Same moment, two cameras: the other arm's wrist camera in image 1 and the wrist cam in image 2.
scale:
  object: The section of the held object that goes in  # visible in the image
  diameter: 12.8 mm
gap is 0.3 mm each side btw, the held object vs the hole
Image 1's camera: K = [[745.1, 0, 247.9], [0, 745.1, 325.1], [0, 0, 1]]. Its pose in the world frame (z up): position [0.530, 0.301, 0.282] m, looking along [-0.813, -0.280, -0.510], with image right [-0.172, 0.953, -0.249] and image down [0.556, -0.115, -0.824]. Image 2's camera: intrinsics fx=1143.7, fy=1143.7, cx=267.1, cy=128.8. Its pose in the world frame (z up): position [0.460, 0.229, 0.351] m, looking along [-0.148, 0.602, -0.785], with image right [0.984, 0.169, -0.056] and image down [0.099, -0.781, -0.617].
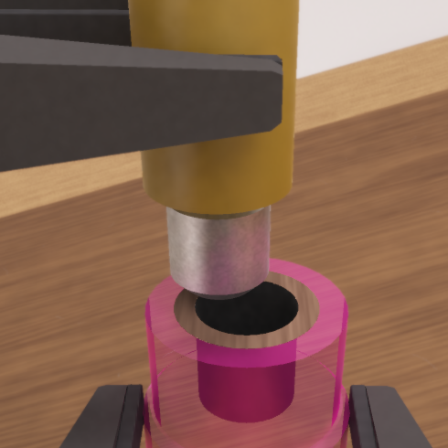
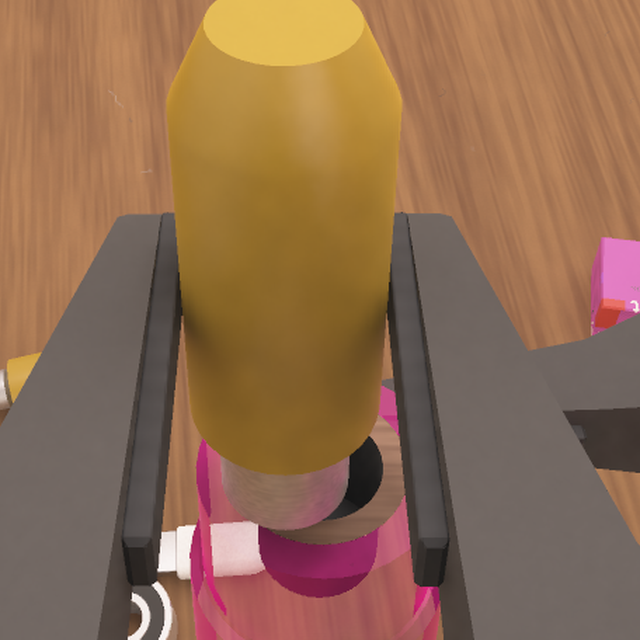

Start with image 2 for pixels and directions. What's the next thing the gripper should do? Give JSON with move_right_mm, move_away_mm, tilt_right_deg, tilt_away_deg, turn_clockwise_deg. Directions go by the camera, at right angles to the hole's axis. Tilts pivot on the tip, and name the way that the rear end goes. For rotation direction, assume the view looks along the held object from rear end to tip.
{"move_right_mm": 3.5, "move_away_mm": 3.6, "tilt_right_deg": 0, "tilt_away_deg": 0, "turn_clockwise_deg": 0}
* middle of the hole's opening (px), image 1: (246,305)
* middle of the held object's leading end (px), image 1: (220,281)
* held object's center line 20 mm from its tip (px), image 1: (217,133)
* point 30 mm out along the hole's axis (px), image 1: (247,66)
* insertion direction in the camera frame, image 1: [0.00, 0.83, 0.56]
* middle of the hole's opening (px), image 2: (319,465)
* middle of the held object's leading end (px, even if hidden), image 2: (285,485)
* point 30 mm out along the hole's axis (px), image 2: (325,255)
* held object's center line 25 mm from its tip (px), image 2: (284,313)
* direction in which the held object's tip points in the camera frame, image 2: [0.01, 0.80, 0.60]
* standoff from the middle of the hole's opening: 1.4 mm
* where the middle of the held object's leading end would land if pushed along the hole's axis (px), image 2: (285,494)
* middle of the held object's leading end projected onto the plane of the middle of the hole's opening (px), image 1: (220,290)
